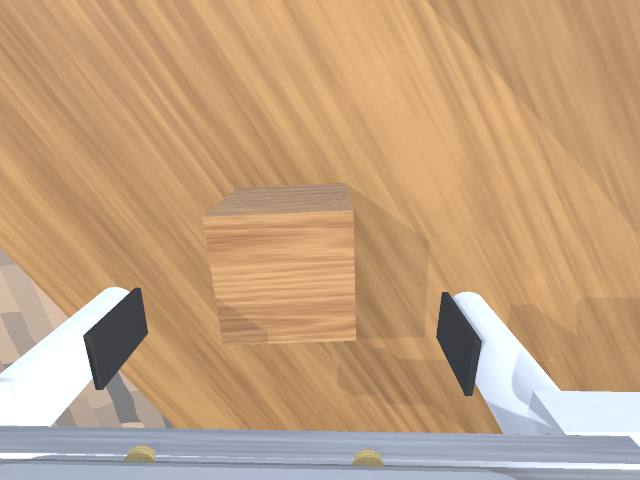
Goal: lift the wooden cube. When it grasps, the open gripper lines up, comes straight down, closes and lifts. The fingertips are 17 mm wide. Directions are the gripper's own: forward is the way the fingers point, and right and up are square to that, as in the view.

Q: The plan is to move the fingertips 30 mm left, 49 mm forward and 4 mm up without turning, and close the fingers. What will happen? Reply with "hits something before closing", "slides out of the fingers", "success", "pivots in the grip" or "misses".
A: hits something before closing

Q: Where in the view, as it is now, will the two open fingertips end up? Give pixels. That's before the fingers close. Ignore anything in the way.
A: [127, 245] and [339, 248]

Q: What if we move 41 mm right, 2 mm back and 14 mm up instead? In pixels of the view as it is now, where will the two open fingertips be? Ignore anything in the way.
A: [270, 273] and [582, 277]

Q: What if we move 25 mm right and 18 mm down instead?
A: [226, 357] and [506, 361]
